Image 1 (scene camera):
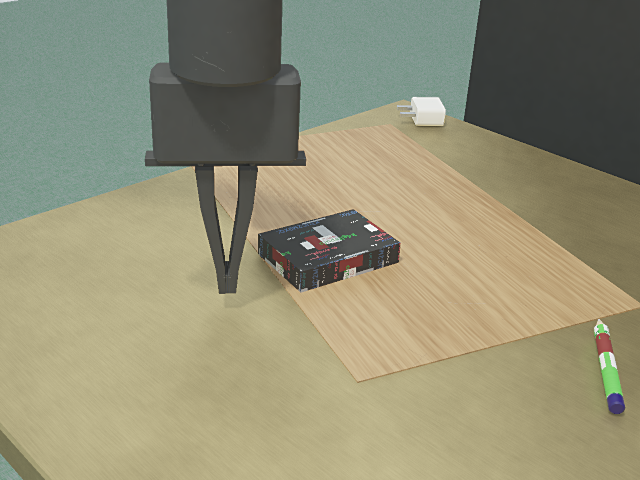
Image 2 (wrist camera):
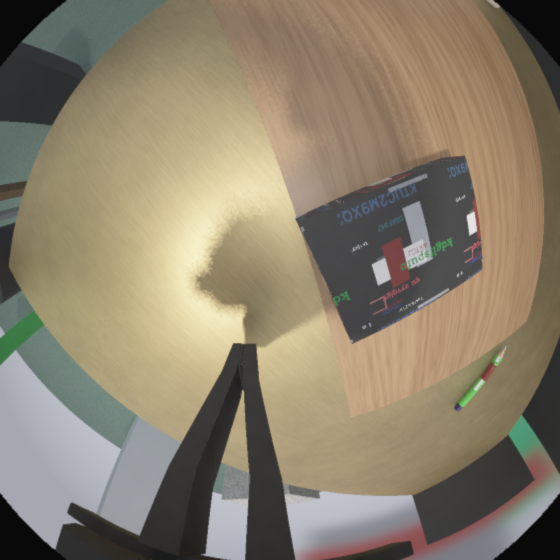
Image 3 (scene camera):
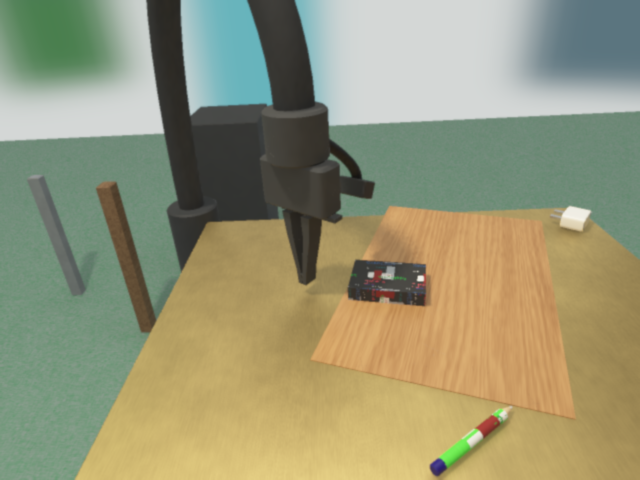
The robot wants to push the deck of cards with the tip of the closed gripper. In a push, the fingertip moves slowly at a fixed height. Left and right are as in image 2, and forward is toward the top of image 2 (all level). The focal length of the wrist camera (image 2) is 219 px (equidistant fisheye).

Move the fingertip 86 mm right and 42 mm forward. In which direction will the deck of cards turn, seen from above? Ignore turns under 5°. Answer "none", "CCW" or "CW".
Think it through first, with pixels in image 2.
The push goes from (246, 357) to (409, 287).
In image 2, it goes mostly right.
The center of mass is at (408, 244). Projected to the push's height, it's at (413, 247).
The push's line passes below the center of mass.
Pushing right, below the center of mass, turns it counterclockwise.
Answer: CCW

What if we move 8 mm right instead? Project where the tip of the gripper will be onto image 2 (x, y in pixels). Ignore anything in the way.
(260, 357)

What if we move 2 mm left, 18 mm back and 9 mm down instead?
(247, 368)

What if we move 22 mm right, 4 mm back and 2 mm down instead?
(285, 360)

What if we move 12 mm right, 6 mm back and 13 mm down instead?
(269, 350)
